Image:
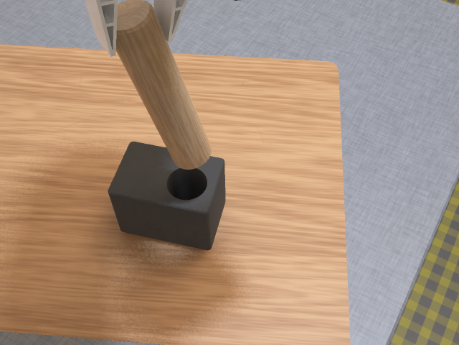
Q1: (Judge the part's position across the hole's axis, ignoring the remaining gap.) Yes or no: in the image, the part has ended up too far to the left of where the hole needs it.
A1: No
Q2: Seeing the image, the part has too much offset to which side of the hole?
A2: The right
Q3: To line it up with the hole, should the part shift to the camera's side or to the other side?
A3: the other side
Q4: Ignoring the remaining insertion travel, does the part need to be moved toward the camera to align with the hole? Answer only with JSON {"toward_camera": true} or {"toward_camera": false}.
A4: {"toward_camera": false}
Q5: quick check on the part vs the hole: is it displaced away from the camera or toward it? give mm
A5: toward the camera, 5.4 mm
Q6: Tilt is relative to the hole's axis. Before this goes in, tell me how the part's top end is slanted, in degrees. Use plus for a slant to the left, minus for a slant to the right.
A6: +13°
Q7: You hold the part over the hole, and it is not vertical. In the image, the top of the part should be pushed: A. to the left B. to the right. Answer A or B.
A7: B
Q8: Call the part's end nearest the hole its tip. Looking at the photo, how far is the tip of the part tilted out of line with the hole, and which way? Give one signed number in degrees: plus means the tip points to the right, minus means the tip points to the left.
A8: 13°
